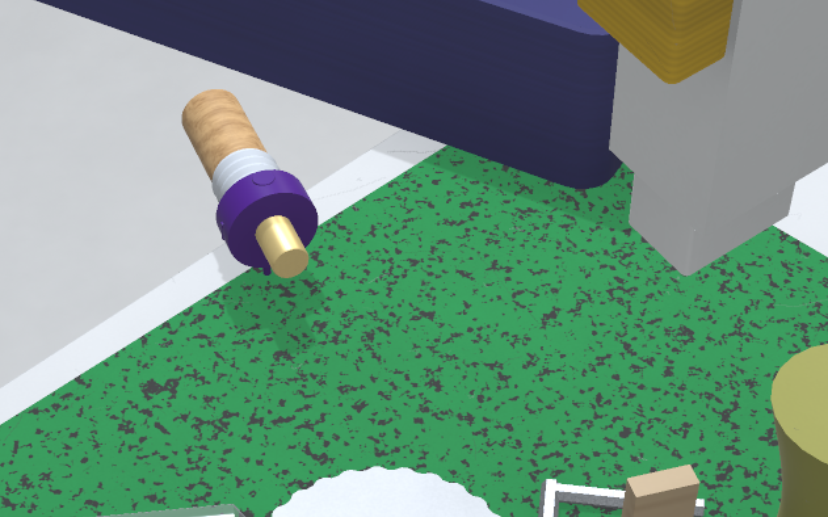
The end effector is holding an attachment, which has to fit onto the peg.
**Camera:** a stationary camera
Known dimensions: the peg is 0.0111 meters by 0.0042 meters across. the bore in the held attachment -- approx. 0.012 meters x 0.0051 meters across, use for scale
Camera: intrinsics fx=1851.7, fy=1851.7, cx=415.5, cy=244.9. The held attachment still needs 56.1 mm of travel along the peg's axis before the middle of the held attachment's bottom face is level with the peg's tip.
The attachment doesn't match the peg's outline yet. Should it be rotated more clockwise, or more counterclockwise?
It should be rotated more clockwise.

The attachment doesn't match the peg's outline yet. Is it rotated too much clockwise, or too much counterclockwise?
It's rotated too much counterclockwise.

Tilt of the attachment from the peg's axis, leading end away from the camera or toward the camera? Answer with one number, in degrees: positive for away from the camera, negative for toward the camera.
9

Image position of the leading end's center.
[708, 218]

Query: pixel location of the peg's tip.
[663, 480]

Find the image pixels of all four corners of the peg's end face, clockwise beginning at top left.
[626, 478], [689, 464], [700, 483], [636, 497]

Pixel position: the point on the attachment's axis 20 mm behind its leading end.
[724, 121]

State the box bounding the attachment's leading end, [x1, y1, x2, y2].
[625, 160, 791, 279]

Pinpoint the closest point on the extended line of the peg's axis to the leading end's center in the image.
[707, 217]

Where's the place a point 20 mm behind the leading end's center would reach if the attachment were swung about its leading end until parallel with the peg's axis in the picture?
[727, 105]

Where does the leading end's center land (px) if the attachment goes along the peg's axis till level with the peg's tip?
[664, 481]

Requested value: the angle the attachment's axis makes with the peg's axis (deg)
9
